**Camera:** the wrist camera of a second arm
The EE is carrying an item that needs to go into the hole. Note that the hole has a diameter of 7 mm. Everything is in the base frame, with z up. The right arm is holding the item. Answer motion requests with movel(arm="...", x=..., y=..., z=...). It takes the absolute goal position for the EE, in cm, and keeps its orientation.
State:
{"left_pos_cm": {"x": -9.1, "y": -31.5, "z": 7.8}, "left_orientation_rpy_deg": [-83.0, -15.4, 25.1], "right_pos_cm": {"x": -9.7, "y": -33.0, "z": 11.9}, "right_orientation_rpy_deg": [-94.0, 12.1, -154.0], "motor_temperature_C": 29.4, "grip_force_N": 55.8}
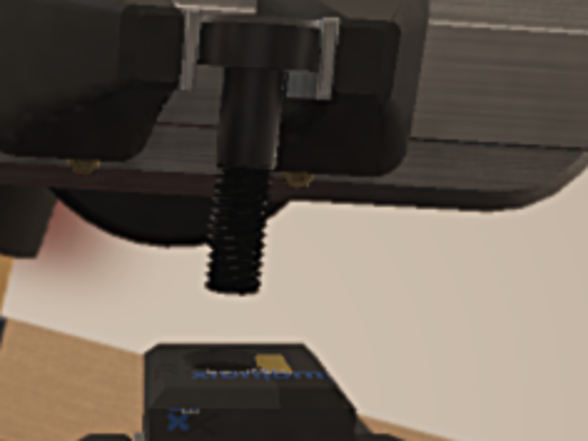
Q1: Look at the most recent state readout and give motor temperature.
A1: 29.4 C
